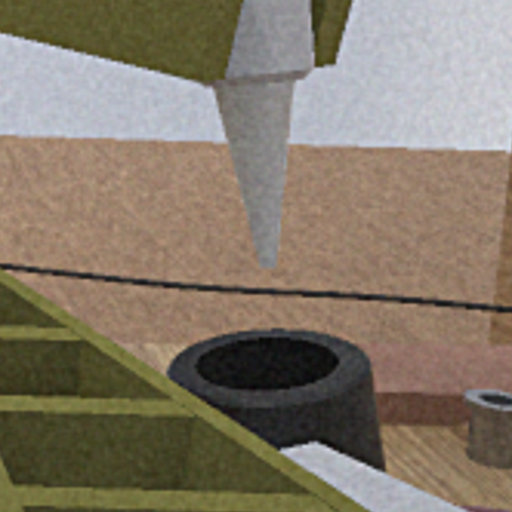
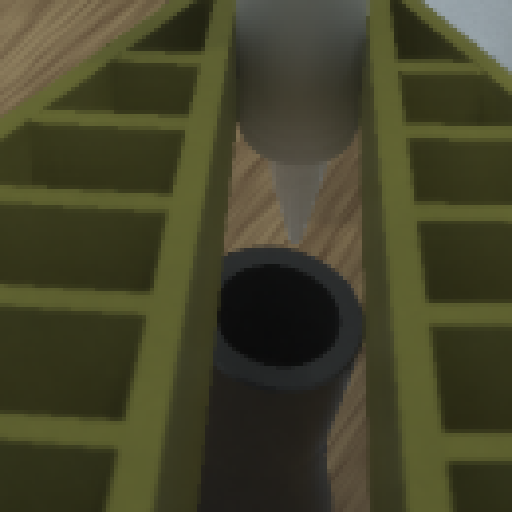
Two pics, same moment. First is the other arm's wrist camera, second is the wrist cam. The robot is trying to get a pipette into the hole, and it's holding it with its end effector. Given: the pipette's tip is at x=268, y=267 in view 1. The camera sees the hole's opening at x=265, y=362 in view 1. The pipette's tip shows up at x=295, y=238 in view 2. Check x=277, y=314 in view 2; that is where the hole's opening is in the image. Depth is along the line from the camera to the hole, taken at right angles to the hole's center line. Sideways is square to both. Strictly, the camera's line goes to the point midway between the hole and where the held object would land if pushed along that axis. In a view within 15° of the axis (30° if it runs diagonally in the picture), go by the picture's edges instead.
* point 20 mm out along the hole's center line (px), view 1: x=236, y=177
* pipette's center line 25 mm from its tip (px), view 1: x=247, y=19
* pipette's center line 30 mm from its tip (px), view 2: x=300, y=44
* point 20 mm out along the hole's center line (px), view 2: x=310, y=200
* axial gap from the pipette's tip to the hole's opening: 10.9 mm
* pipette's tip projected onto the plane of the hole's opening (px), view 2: x=278, y=297
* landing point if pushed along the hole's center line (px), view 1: x=283, y=368
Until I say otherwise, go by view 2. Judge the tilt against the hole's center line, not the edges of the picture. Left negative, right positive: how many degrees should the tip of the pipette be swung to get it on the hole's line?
-8°
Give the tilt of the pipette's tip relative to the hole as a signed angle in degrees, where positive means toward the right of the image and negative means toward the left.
+8°
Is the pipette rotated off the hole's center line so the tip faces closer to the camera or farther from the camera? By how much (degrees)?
farther, 5°
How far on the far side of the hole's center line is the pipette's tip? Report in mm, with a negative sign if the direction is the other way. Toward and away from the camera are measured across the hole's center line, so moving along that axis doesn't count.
2.3
